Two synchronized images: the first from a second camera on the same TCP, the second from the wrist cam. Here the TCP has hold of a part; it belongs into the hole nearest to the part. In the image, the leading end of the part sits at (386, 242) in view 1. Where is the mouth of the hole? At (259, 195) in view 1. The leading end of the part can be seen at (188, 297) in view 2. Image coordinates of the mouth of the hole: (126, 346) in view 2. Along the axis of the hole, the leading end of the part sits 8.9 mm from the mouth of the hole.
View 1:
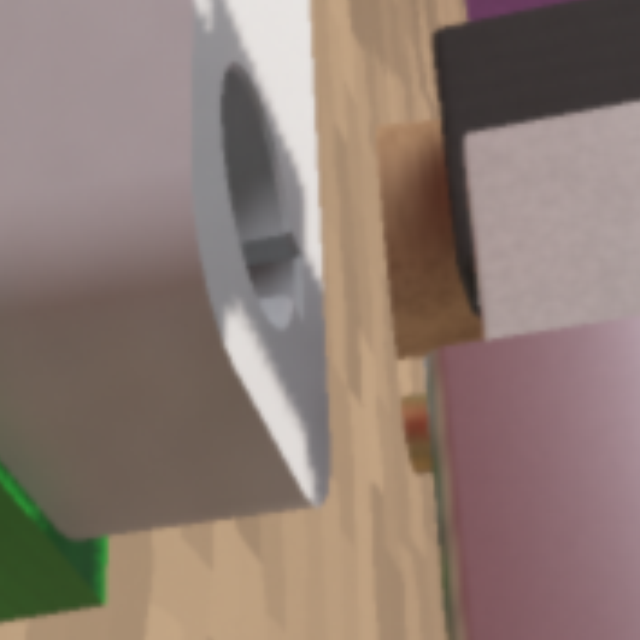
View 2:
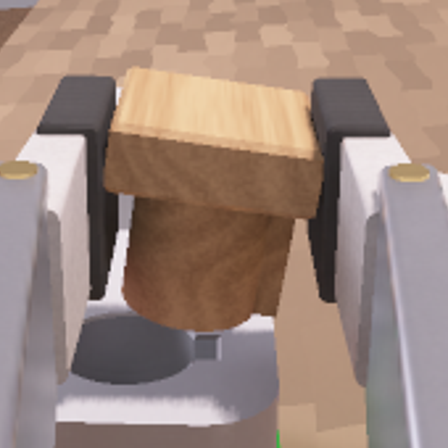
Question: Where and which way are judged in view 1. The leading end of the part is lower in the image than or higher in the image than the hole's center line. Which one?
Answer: Lower
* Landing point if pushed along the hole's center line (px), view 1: (288, 259)
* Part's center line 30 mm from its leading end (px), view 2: (217, 114)
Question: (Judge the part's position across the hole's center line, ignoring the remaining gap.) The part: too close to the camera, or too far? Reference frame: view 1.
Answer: Too far
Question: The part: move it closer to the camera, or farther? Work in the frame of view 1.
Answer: Closer
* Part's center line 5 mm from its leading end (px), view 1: (443, 237)
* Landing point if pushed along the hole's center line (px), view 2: (188, 347)
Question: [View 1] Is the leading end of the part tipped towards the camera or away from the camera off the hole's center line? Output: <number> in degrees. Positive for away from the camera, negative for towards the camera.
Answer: -6
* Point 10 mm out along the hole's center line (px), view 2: (125, 290)
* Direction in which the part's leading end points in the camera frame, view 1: [-0.99, 0.09, 0.12]
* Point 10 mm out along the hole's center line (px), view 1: (375, 173)
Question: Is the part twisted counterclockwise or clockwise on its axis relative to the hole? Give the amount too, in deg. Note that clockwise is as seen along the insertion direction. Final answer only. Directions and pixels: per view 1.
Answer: 0°
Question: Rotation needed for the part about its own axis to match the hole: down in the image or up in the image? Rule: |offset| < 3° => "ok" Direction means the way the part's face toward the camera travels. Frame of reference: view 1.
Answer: ok
